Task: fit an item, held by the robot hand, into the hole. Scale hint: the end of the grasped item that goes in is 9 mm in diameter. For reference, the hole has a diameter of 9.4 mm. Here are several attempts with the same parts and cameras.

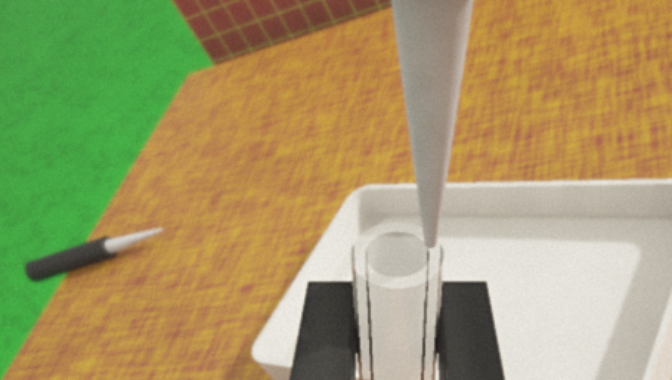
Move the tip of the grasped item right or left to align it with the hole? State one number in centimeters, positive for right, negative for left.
-0.47

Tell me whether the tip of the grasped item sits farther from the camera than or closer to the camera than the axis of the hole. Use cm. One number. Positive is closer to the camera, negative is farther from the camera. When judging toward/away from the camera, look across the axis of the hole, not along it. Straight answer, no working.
0.15

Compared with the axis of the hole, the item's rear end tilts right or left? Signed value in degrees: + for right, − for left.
-2

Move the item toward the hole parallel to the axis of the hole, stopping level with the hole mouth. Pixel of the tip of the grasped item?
(429, 262)

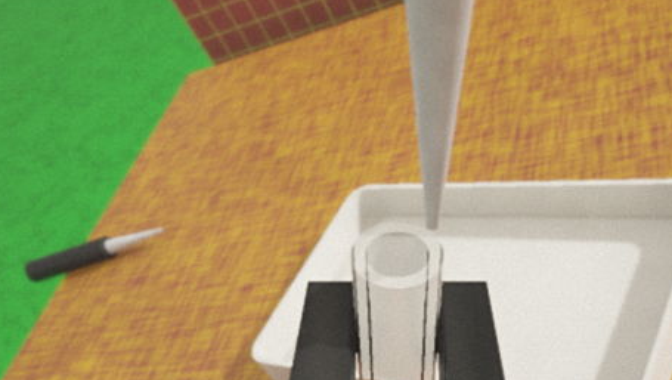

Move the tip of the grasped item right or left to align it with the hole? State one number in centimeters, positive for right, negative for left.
-0.49

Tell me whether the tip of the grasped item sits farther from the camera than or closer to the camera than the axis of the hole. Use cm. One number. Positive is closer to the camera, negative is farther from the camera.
0.11

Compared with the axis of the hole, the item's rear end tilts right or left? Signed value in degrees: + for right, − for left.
-1

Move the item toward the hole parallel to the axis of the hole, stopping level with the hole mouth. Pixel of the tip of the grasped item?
(430, 260)

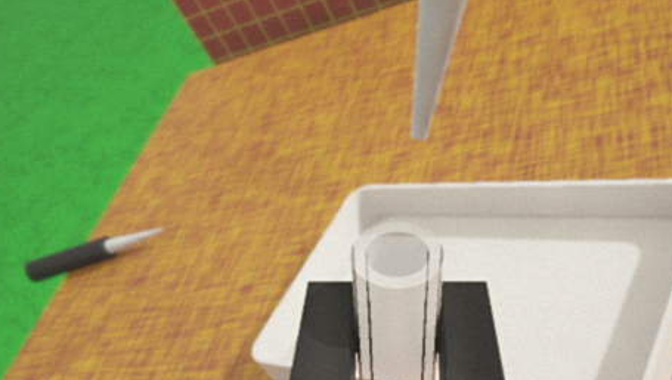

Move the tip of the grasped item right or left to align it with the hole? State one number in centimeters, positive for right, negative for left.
-0.25

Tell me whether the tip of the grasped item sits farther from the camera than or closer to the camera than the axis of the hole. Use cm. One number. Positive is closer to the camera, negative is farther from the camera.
0.70

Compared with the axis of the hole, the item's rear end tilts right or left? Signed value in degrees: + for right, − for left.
7

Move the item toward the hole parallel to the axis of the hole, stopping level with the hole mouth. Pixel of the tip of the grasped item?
(414, 289)

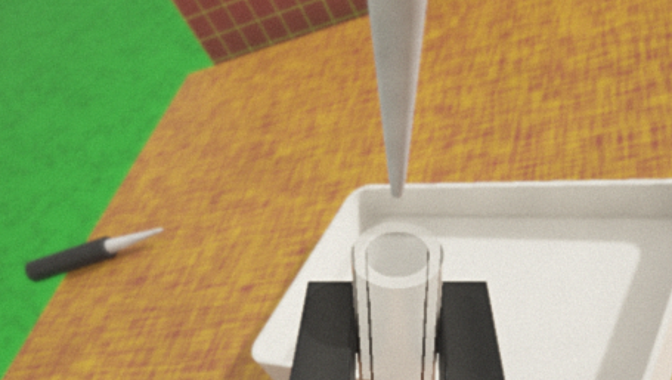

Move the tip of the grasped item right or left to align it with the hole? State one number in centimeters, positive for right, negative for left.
0.00

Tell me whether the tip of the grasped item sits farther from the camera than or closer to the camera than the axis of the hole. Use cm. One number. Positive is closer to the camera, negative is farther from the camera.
0.00

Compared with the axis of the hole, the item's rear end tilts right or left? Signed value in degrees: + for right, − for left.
0

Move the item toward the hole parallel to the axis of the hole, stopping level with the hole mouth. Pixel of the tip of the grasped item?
(397, 254)

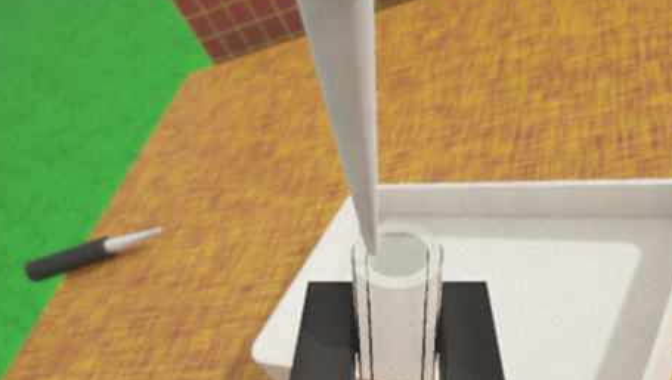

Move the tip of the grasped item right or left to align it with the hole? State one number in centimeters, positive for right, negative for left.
0.35

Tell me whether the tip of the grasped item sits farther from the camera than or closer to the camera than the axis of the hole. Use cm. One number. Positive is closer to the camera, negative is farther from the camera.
0.10

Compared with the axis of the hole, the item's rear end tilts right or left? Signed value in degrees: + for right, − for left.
-5

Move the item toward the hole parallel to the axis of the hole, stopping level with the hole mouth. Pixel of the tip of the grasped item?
(372, 259)

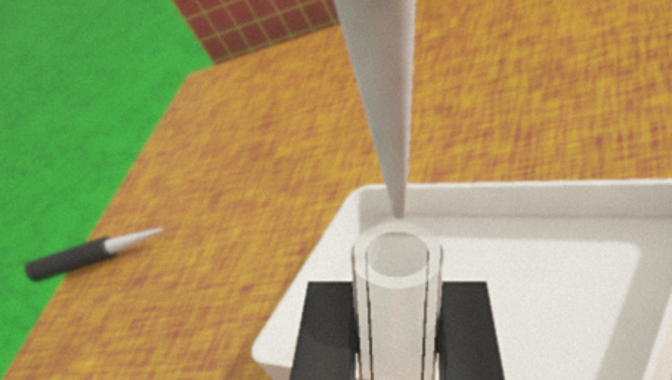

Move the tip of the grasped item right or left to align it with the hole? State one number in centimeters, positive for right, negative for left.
-0.04

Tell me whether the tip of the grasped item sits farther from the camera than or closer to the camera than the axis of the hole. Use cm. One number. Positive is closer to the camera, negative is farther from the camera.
-0.15

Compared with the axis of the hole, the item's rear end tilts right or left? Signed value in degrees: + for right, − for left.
-4

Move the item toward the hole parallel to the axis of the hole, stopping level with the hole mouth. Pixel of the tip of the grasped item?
(399, 246)

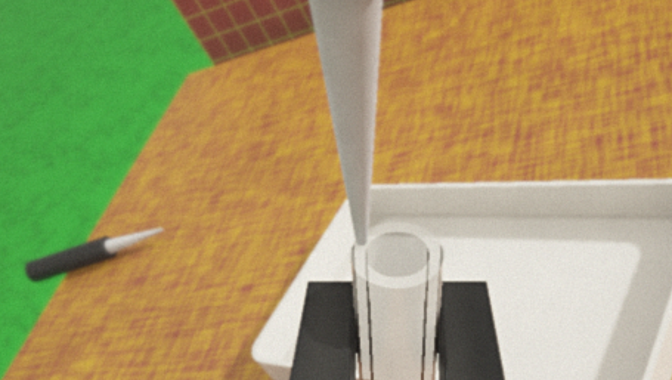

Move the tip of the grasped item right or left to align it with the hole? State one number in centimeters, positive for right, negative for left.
0.52

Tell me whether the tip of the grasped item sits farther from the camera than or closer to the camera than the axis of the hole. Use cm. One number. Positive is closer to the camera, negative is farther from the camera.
-0.27

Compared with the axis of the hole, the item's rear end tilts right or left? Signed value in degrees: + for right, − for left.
-1

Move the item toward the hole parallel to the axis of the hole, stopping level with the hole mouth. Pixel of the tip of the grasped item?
(361, 242)
